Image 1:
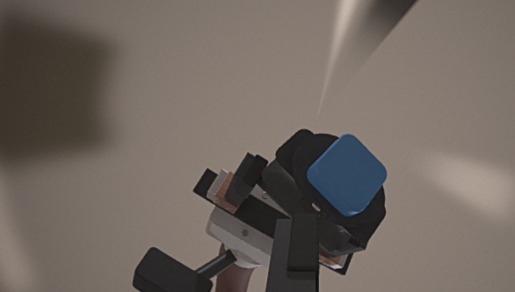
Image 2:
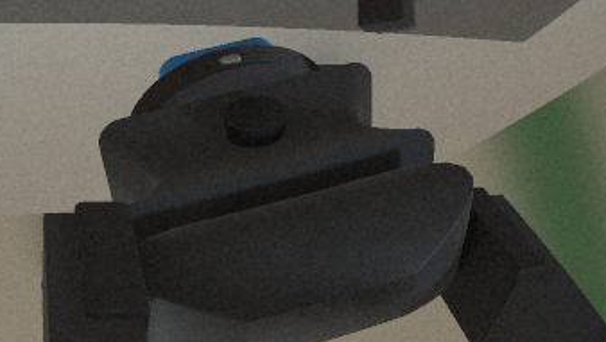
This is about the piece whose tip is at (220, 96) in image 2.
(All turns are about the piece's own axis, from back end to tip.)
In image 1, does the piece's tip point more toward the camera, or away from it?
toward
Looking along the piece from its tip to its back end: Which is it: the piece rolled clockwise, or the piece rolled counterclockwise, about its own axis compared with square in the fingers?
clockwise
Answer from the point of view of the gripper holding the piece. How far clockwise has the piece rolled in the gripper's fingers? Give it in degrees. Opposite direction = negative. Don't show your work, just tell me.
-15.4
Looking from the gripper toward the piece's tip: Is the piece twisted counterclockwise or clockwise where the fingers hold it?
counterclockwise
